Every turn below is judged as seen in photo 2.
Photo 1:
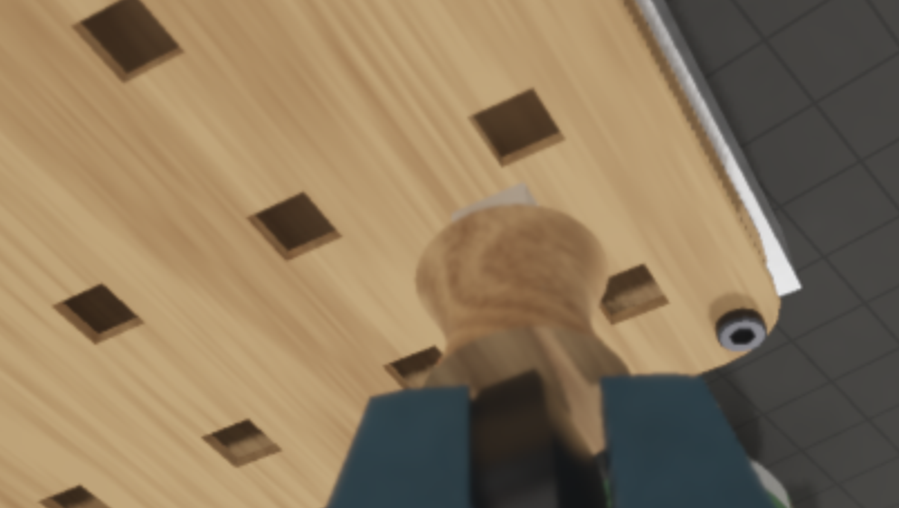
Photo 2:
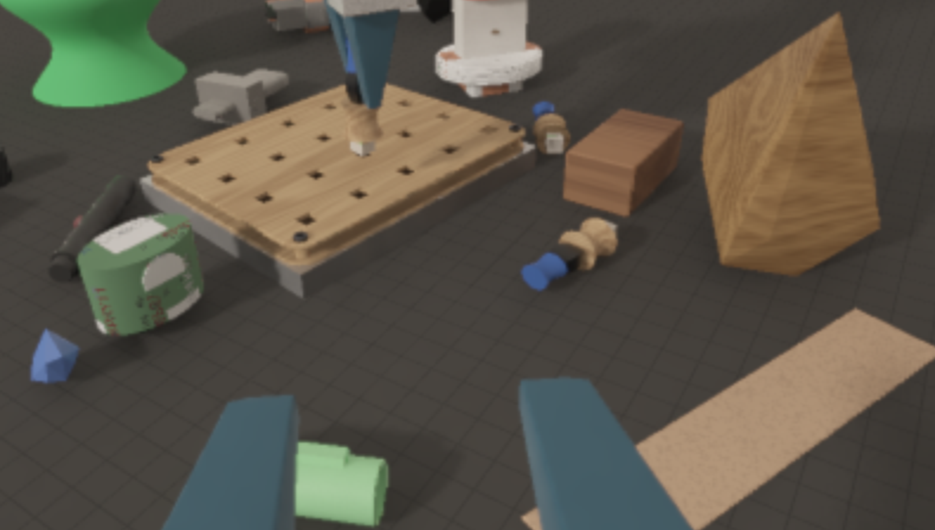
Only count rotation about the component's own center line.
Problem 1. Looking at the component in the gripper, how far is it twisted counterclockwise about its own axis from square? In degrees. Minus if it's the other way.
23
